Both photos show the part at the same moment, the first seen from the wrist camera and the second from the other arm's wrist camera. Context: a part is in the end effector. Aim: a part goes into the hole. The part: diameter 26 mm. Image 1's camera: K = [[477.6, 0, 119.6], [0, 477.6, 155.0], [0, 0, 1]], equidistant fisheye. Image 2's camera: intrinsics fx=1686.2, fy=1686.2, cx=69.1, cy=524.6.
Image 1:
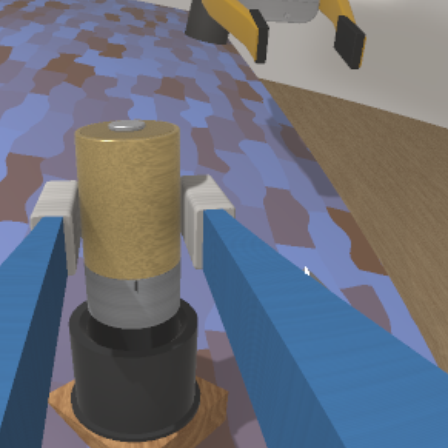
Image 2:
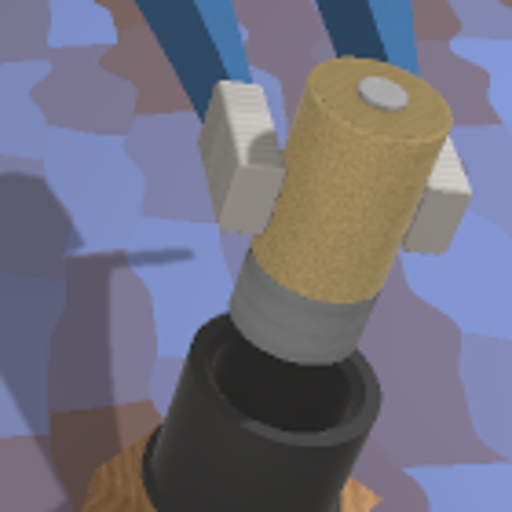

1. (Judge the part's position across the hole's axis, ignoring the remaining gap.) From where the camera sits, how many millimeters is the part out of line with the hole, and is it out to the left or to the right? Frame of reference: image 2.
2.5 mm, to the left

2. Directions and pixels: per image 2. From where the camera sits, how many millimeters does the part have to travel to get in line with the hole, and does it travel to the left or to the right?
2.5 mm, to the right

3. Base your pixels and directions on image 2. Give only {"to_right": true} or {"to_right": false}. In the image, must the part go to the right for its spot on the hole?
{"to_right": true}

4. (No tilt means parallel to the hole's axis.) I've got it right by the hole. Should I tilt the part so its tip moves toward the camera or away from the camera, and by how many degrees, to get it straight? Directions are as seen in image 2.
Tip away from the camera, 1.6°

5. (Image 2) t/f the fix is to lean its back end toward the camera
true

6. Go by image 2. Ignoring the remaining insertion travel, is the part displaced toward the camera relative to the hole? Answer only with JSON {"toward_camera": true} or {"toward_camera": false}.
{"toward_camera": false}

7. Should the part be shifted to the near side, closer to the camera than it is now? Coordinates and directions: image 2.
Yes
